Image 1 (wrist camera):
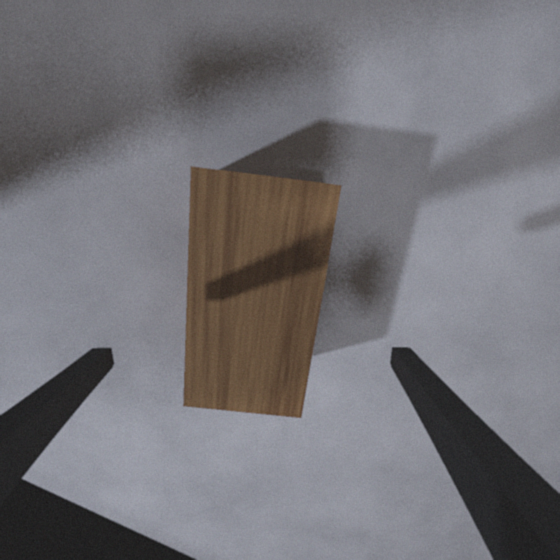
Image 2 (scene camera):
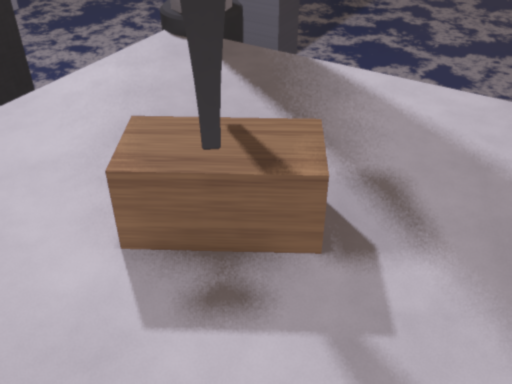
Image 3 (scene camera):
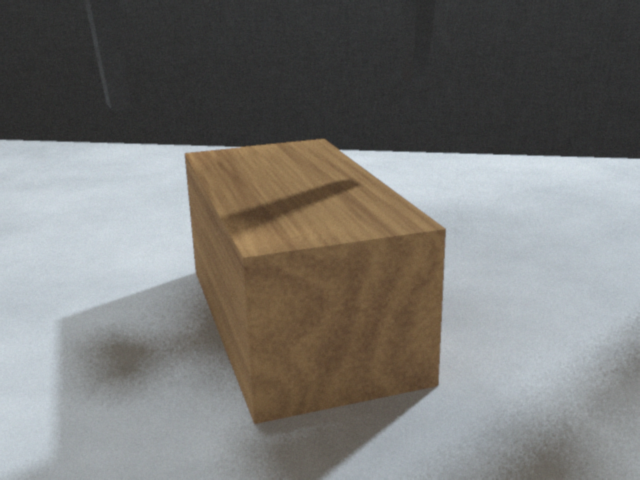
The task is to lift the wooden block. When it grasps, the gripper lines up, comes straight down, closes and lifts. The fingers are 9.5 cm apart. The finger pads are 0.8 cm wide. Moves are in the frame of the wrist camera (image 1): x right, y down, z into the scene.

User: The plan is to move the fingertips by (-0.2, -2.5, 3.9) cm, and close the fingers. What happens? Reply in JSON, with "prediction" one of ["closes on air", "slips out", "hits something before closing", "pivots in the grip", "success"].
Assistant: {"prediction": "success"}
